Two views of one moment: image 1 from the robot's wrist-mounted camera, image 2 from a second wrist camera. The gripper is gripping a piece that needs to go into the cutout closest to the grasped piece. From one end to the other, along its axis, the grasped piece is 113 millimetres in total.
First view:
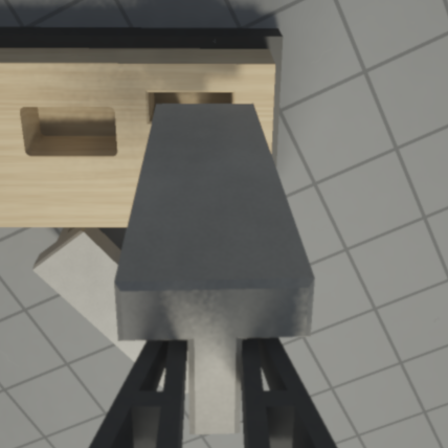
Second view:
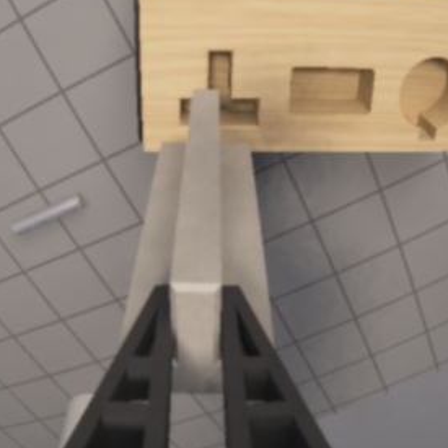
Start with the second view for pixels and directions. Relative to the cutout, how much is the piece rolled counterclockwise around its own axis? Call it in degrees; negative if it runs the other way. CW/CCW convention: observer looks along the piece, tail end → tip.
0
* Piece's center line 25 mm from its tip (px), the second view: (204, 158)
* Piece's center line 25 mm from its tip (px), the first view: (206, 174)
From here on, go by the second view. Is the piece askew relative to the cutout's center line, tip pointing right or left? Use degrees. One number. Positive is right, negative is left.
2
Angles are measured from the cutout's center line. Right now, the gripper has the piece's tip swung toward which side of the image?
Right
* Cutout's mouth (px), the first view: (190, 132)
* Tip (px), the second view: (205, 129)
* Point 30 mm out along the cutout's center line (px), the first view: (187, 161)
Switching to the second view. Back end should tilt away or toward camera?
toward
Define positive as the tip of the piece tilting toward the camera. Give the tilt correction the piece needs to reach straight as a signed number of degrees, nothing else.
-2
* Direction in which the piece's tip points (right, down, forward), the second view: [0.02, -0.42, 0.91]
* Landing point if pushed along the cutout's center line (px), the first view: (206, 118)
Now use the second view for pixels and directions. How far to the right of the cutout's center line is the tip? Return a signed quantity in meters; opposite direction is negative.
-0.007
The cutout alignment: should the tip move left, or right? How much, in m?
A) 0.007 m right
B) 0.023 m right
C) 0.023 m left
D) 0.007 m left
A
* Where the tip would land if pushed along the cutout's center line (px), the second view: (204, 103)
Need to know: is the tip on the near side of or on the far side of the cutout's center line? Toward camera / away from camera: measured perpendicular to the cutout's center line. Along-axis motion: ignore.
Far side
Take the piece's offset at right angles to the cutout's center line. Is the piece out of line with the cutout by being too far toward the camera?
No
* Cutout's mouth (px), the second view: (219, 90)
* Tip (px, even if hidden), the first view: (205, 148)
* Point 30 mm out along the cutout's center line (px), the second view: (222, 112)
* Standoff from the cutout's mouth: 0.032 m
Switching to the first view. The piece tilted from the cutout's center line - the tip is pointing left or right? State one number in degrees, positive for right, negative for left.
-2
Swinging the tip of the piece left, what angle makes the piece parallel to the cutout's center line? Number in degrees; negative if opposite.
-2
